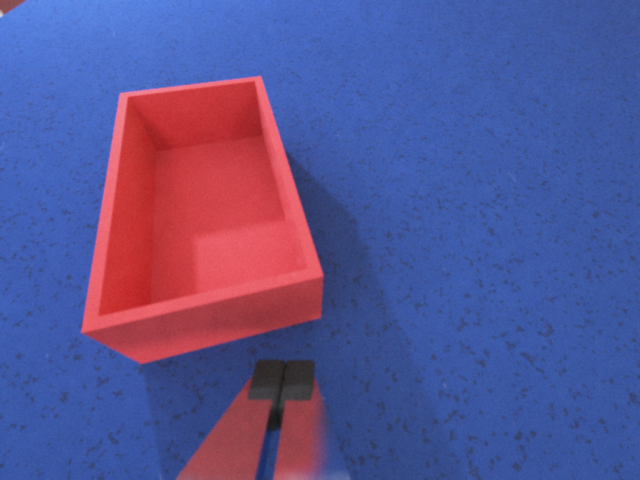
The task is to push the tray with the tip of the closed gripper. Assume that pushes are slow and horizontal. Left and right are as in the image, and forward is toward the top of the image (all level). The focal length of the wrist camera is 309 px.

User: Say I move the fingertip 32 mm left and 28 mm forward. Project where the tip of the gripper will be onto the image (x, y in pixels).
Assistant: (209, 294)

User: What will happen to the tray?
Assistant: It slides, and turns clockwise by about 10° (seen from above).

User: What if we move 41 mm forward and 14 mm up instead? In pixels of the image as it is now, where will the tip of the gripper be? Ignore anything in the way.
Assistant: (290, 249)

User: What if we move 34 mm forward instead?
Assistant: (291, 281)
